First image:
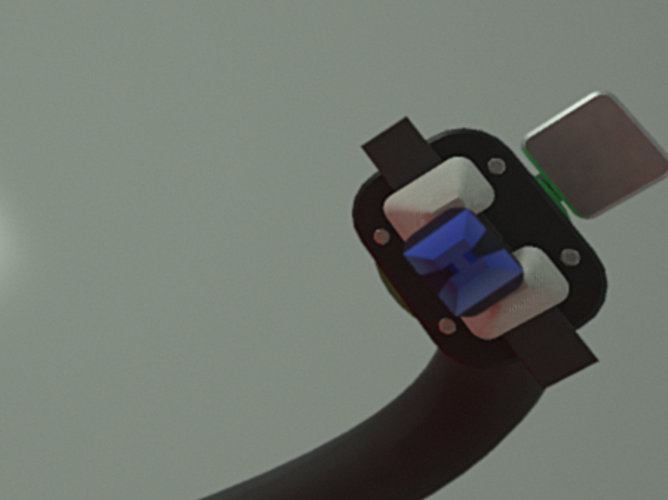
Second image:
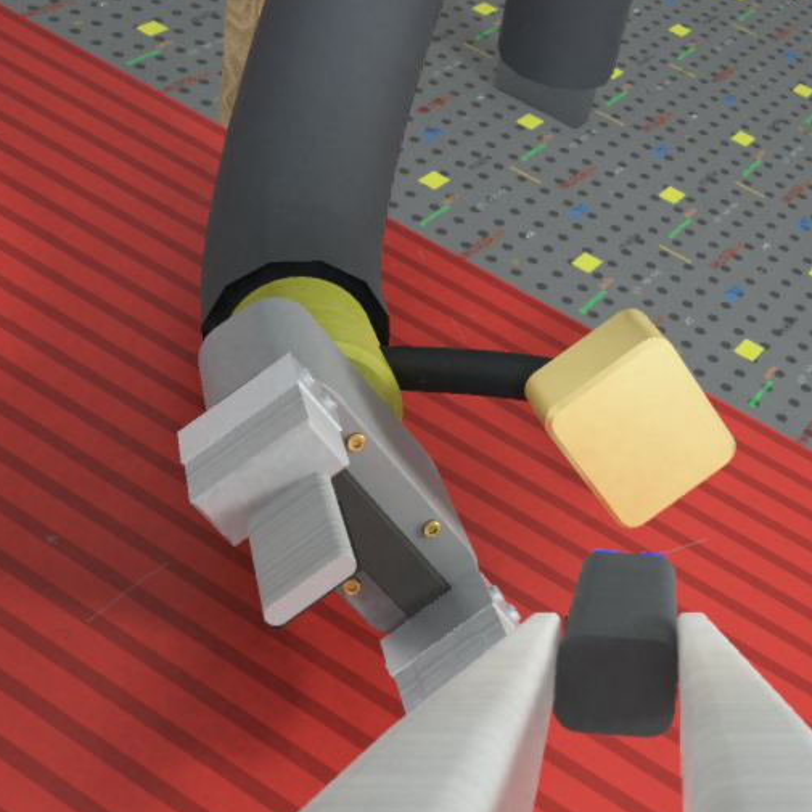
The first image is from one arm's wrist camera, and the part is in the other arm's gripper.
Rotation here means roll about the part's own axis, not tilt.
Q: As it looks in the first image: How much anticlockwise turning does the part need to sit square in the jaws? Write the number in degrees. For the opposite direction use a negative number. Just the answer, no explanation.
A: -4
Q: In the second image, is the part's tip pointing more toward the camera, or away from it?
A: away
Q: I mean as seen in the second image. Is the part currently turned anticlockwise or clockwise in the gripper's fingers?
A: clockwise
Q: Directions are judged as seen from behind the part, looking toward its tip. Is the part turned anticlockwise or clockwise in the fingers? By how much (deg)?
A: 4 deg clockwise
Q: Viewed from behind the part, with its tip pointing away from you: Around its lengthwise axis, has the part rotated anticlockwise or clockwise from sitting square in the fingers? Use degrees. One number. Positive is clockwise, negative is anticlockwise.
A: 4
